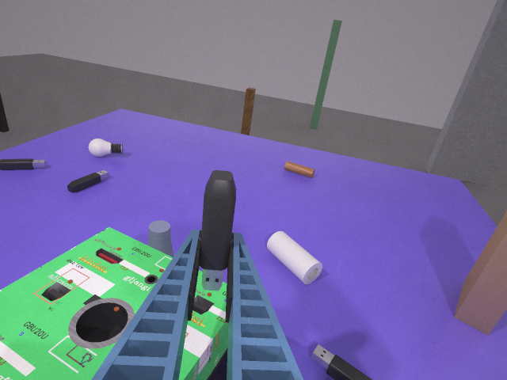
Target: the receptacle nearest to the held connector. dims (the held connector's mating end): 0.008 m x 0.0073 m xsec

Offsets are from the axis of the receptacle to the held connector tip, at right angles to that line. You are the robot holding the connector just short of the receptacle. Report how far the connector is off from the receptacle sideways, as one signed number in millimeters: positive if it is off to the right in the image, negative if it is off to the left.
+4 mm
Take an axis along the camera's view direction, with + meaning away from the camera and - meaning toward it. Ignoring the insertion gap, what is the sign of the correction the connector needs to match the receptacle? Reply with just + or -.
+
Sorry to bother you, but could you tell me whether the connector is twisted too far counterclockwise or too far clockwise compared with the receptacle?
Counterclockwise
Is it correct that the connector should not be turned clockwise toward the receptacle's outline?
No
